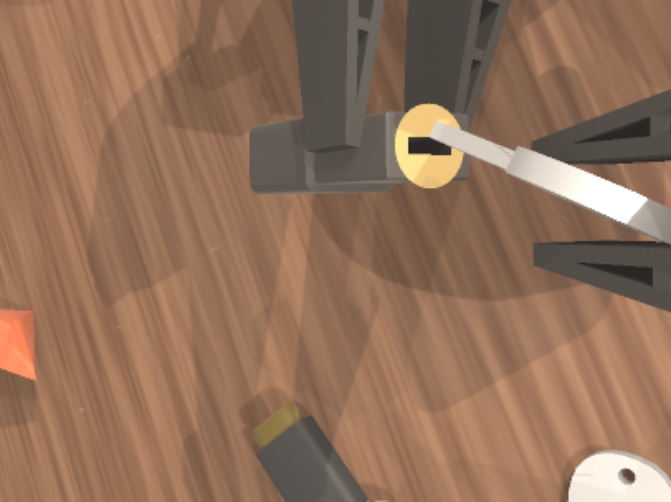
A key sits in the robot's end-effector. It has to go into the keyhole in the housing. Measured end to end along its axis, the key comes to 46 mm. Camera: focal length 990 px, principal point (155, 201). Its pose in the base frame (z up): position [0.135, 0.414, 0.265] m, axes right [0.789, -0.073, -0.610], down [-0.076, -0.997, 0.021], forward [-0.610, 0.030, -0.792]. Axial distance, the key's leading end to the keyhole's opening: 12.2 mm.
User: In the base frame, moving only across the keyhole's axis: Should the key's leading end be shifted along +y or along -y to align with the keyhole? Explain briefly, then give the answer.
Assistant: Move toward the bottom of the picture ≈ 2.0 mm, along [-0.01, -1.00, -0.07]
Move to the far side ≈ 7.3 mm, along [0.49, 0.06, -0.87]
y: 2.0 × -1.0 + 7.3 × 0.06 = -1.6 mm
Answer: -y

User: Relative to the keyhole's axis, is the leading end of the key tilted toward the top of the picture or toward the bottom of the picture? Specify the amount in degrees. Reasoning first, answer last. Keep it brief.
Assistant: Leading end at (440, 133)
30 mm back along its center line: (579, 189)
If it were straight, that would be at (588, 115)
The difference has a component of 72.7 px toward the bottom of the picture
At about 7.42 px/mm, that's 72.7 / 7.42 = 9.8 mm
Its tail end leans asin(9.8 / 30) = 19° that way, so its leading end points toward the top of the picture
Answer: 19 degrees up

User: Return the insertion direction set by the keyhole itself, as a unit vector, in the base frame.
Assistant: [-0.87, 0.04, -0.49]

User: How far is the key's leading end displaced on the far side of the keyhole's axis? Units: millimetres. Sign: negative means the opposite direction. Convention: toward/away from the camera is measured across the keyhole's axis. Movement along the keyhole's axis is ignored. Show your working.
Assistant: Leading end at (440, 133), keyhole at (429, 146)
Gap along the axis ≈ 12.2 mm
Pushed straight in, it lands at (394, 138)
Its miss has a component of 34.1 px to the near side
Scale that way ≈ 4.68 px/mm
Offset = 34.1 / 4.68 = 7.3 mm
Answer: -7.3

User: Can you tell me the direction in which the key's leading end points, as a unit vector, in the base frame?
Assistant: [-0.80, 0.37, -0.47]

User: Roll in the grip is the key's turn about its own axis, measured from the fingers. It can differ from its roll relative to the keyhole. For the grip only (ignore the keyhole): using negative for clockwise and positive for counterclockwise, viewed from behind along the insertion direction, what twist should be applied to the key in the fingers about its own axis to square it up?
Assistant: 19°

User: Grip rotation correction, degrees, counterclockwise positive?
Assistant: +19°

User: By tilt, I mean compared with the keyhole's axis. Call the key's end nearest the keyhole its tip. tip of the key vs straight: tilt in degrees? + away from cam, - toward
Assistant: +2°

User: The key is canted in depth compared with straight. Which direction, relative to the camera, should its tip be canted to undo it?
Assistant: Toward the camera

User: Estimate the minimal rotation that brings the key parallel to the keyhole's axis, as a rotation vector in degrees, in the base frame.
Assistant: [-9, 1, 17]

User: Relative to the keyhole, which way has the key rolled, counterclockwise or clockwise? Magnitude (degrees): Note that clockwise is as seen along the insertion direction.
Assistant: 19 degrees clockwise

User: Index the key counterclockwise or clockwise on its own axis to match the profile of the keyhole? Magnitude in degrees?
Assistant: 19 degrees counterclockwise
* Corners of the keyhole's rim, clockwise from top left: (408, 136), (450, 137), (451, 155), (408, 154)
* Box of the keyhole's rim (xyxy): [408, 136, 451, 155]
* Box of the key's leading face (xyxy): [431, 122, 450, 143]
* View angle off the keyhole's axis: 39 degrees
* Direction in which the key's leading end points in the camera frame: [-0.37, -0.32, 0.87]
